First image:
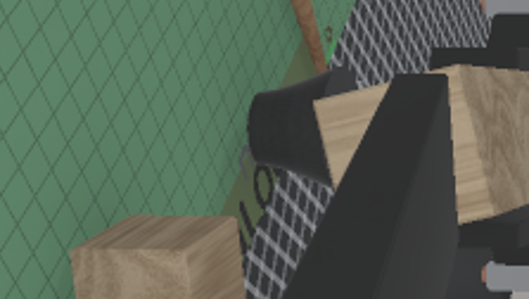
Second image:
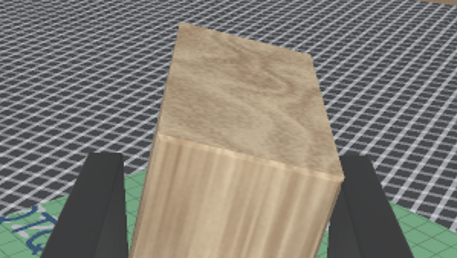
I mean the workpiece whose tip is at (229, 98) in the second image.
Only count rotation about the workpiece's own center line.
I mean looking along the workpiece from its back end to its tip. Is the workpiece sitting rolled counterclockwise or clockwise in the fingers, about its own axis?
clockwise
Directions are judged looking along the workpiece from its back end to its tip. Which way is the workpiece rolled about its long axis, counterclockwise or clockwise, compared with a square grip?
clockwise
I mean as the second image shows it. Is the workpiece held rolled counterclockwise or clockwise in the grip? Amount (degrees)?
clockwise, 14 deg
